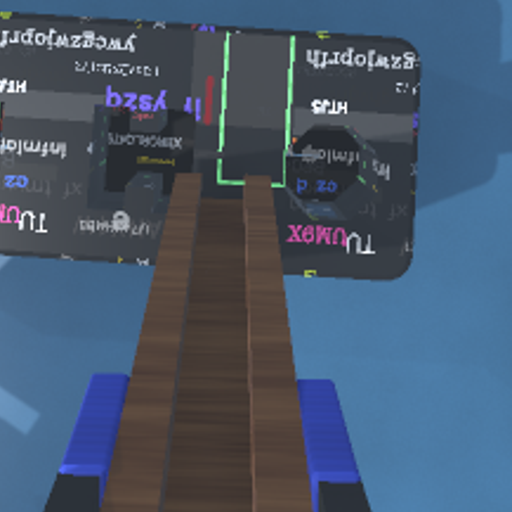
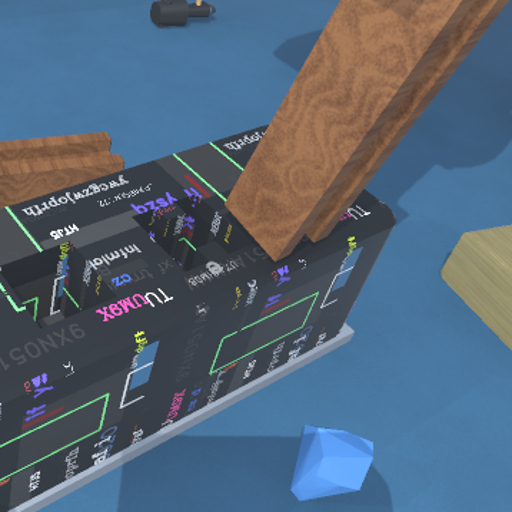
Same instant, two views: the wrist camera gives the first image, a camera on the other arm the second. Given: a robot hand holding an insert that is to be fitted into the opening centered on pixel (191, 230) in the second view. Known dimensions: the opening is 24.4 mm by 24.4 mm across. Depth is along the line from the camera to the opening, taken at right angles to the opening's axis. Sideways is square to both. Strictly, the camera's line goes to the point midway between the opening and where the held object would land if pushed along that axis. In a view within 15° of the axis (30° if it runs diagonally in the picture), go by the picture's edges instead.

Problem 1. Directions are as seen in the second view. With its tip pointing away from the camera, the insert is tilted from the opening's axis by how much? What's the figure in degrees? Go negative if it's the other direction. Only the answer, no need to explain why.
7

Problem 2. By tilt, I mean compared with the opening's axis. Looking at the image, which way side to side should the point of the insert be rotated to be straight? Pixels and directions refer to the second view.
Right

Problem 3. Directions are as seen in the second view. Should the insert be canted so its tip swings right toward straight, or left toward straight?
Right

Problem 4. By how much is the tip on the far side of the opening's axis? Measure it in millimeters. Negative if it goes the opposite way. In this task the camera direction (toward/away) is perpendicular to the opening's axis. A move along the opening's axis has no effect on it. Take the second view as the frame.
9
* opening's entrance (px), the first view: x=141, y=159
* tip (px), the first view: x=222, y=218
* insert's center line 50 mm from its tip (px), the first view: x=217, y=327
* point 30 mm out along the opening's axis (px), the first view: x=126, y=175
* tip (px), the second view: x=274, y=222
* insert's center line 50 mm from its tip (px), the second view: x=362, y=89
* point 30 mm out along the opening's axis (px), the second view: x=215, y=144
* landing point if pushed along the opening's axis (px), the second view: x=269, y=234
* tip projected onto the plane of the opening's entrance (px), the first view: x=222, y=214

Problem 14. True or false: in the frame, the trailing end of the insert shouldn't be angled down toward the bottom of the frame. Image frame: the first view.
True

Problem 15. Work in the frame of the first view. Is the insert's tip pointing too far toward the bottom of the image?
No
